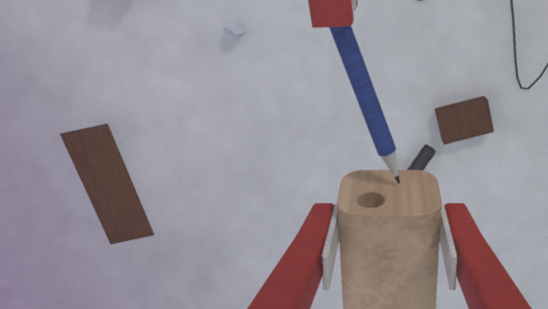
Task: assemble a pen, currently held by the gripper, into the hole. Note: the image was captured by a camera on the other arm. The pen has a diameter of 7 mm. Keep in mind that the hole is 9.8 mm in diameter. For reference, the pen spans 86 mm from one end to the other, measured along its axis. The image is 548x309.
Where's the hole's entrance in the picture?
[370, 198]
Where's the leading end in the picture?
[399, 183]
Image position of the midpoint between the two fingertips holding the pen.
[336, 14]
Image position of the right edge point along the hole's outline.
[384, 198]
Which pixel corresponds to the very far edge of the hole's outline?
[371, 190]
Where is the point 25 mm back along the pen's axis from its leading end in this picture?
[376, 123]
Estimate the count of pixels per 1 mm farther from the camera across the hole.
1.7
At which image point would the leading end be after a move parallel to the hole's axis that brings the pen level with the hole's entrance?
[399, 186]
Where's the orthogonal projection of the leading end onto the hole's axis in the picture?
[370, 195]
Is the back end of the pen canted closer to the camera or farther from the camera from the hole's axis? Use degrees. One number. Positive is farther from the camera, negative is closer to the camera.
4
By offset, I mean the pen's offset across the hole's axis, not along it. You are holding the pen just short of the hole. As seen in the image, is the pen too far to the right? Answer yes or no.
Yes
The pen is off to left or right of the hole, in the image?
Right
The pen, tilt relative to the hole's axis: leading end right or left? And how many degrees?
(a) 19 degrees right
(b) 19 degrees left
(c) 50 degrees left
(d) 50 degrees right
a
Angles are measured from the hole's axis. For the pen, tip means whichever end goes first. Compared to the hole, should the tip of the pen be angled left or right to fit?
Left.
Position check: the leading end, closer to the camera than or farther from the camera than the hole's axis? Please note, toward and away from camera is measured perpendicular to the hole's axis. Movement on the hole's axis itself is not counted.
farther
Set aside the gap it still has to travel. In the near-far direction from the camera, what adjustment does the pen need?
Move it nearer the camera.
